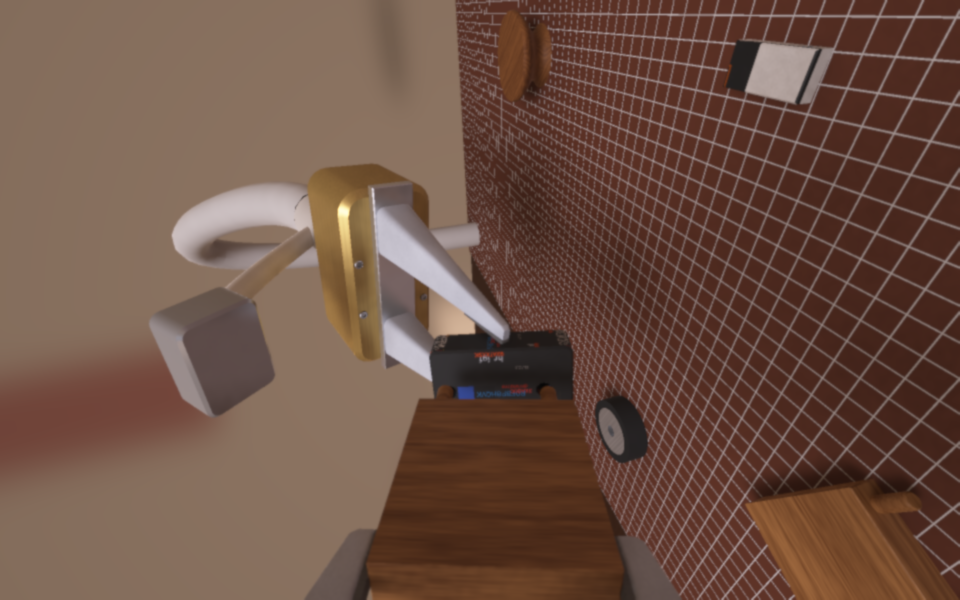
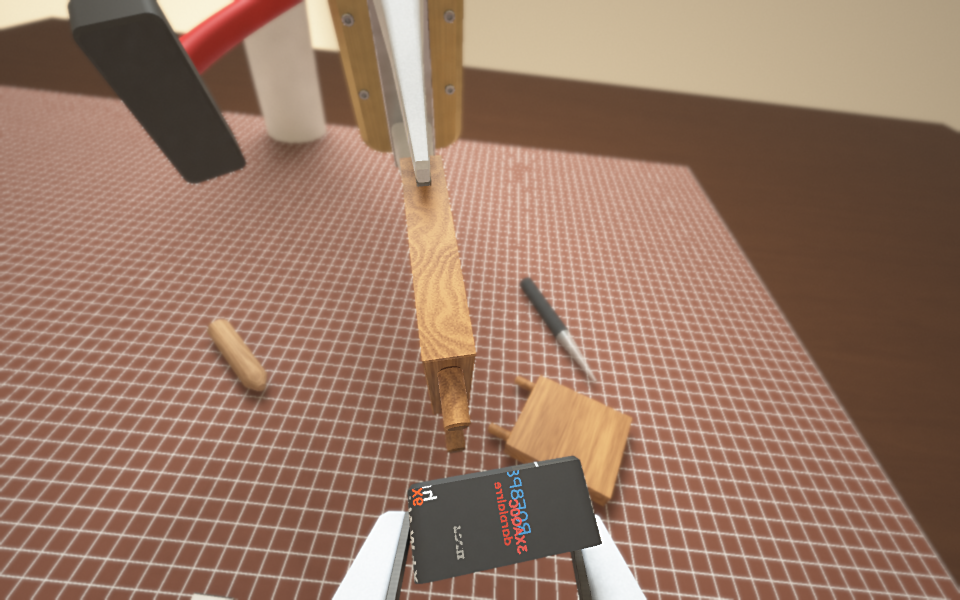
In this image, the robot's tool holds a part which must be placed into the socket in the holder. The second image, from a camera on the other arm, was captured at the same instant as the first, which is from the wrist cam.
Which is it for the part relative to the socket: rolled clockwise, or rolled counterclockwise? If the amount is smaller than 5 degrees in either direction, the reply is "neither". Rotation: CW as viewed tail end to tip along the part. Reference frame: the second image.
neither
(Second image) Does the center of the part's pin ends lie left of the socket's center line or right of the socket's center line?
Left
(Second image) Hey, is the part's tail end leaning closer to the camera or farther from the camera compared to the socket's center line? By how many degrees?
0 degrees
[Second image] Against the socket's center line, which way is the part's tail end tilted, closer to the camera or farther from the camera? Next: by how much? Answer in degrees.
0 degrees
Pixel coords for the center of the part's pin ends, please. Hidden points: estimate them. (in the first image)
(496, 391)
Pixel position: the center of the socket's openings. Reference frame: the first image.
(496, 391)
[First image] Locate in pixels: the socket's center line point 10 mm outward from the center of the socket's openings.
(496, 405)
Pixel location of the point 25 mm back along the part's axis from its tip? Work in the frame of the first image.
(495, 432)
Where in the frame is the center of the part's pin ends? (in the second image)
(457, 441)
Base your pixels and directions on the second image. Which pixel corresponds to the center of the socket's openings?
(487, 478)
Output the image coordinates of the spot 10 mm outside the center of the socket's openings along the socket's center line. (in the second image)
(481, 438)
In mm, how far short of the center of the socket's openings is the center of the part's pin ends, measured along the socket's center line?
10.2 mm
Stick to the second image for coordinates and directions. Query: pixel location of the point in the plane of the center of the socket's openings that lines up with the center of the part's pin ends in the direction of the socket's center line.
(462, 482)
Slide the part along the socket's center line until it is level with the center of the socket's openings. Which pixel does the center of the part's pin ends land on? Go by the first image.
(496, 377)
